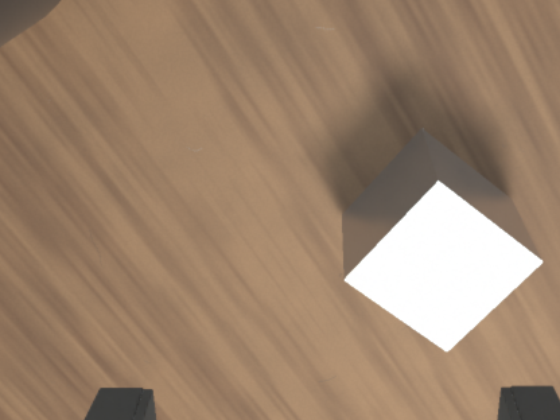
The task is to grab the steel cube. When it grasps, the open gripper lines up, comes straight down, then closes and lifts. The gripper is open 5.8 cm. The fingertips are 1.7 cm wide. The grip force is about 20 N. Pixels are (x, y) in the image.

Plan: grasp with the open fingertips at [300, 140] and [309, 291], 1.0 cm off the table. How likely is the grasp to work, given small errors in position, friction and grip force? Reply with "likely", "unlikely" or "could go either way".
unlikely
